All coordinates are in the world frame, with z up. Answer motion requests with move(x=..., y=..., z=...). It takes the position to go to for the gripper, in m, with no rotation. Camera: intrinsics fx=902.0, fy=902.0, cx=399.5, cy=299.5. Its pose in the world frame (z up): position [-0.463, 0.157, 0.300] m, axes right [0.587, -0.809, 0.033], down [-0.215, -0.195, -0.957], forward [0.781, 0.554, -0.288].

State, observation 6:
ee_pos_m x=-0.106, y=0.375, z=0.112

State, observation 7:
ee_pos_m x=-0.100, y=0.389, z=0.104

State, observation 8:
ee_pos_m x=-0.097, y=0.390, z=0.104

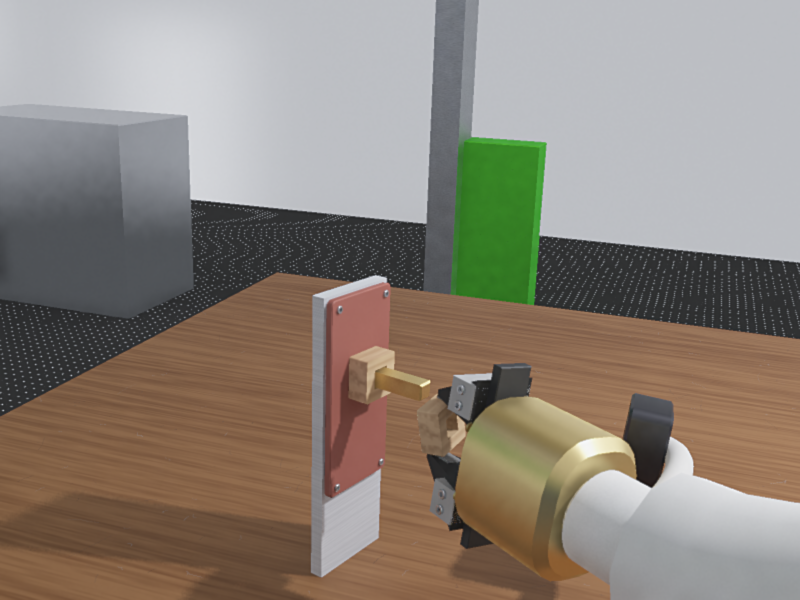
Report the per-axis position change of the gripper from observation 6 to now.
x=0.009, y=0.015, z=-0.008
